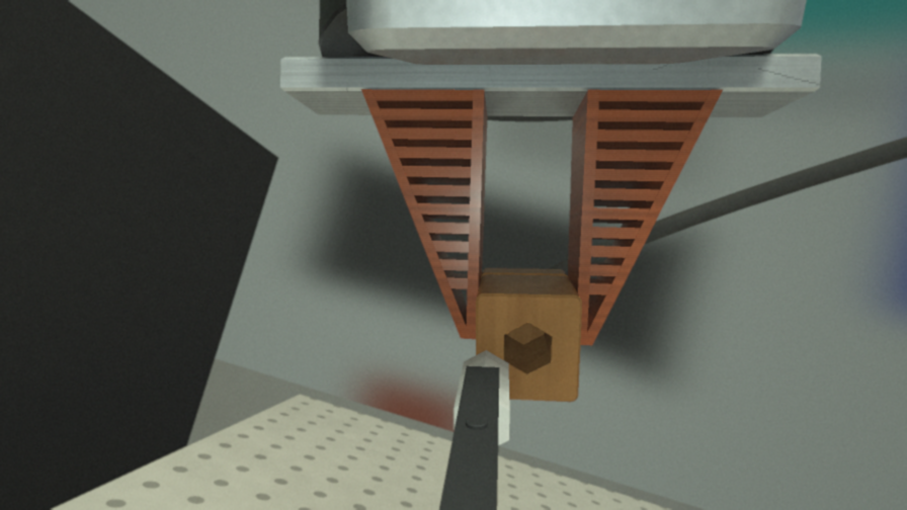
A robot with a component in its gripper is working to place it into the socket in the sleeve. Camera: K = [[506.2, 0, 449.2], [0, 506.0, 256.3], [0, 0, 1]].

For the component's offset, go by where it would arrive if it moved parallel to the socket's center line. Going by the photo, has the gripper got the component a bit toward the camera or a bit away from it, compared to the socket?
A bit away from the camera, 3 mm.
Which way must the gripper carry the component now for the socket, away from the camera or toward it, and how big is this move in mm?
Toward the camera, 3 mm.
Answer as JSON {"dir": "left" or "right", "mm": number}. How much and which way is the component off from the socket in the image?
{"dir": "left", "mm": 7}
